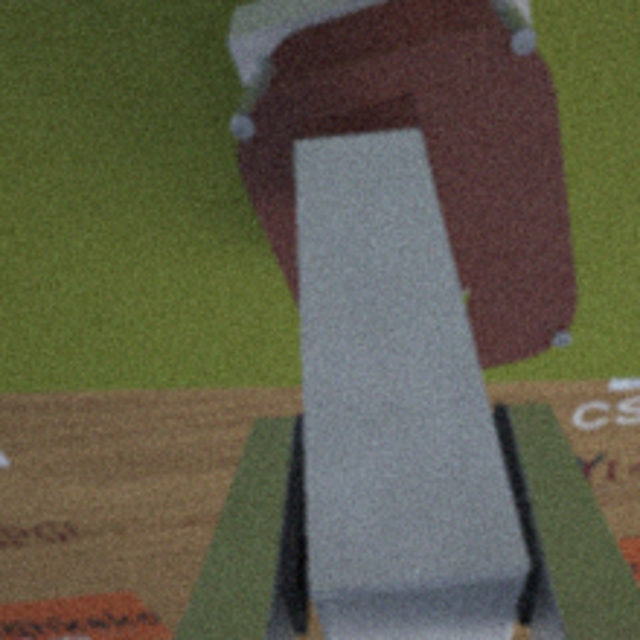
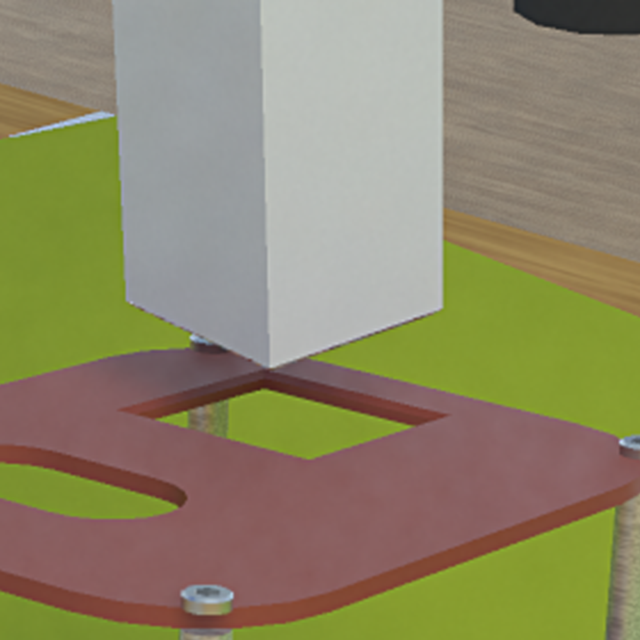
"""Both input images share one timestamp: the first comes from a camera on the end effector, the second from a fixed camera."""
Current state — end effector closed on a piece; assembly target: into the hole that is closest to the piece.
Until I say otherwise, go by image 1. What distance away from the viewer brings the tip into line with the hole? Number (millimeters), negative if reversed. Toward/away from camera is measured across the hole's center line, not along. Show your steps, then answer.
Image 1: tip at [361, 187], hole at [368, 166]
Image 2: tip at [284, 311], hole at [285, 412]
Let g be the gap along the axis, d the offset away from image 1's camera, and s the offset to the right in image 1
s ≈ -1.4 mm
In image 1 it looks 4.3 mm out along the axis: 0.39 g + 0.92 d + 0.01 s = 4.3
In image 2 it looks 11.5 mm out along the axis: 0.96 g - 0.15 d - 0.21 s = 11.5
Solving: g = 11.6 mm, d = -0.2 mm
Answer: 0.2
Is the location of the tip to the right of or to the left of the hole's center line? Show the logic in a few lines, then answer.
Tip at [361, 187], hole at [368, 166]
Gap along the axis ≈ 11.5 mm
Pushed straight in, it lands at [362, 165]
Its miss has a component of 6.2 px to the left
Scale that way ≈ 4.36 px/mm
Offset = 6.2 / 4.36 = 1.4 mm
Answer: Left
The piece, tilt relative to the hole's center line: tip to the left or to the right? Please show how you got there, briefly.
Tip at [361, 187]
50 mm back along its center line: [384, 355]
If it were straight, that would be at [358, 322]
The difference has a component of 27.4 px to the right
At about 5.98 px/mm, that's 27.4 / 5.98 = 4.6 mm
Its back end leans asin(4.6 / 50) = 5° that way, so its tip points to the left
Answer: Left
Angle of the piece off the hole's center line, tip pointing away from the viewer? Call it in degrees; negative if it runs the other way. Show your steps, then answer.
If it were straight, the piece would be seen about 25° from end-on
It's seen about 34° from end-on
Its back end leans 34 - 25 = 9° away from the viewer, so its tip points toward the viewer
Answer: -9
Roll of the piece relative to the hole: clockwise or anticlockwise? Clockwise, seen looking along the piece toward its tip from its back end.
Clockwise
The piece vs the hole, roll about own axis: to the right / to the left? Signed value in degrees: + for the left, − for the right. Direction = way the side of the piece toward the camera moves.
-13
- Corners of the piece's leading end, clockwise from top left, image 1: [299, 142], [415, 130], [416, 227], [314, 237]
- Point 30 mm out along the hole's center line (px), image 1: [367, 229]
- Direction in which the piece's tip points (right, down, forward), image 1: [-0.09, -0.78, 0.62]
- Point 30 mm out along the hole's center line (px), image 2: [297, 153]
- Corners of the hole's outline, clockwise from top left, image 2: [126, 409], [264, 371], [441, 415], [307, 456]
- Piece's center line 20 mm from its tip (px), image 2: [280, 144]
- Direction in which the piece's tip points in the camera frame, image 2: [-0.03, 0.88, 0.48]
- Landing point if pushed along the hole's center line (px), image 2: [279, 409]
